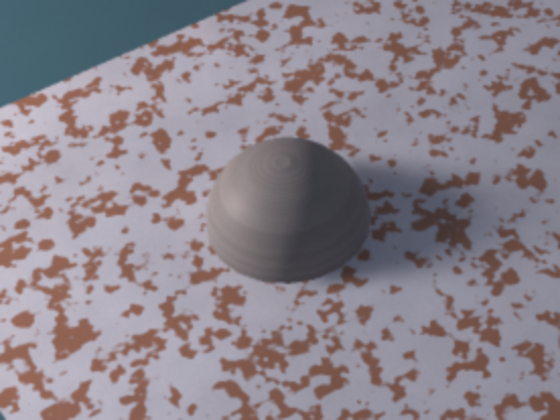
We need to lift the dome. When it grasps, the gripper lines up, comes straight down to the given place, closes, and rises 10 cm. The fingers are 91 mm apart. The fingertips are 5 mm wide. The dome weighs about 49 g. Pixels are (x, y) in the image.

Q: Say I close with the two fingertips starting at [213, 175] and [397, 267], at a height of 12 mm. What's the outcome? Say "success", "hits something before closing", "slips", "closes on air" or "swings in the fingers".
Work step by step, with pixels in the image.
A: Way in: clear.
The fingers overlap it by 22 mm from their tips.
Width at the pads: 61 mm
Once gripped, the pads press on it about 25° from head-on.
Weight: about 49 g
Center of mass: [286, 198], 5 mm horizontally from the middle of where it's gripped
The pads can hold that.
Answer: success
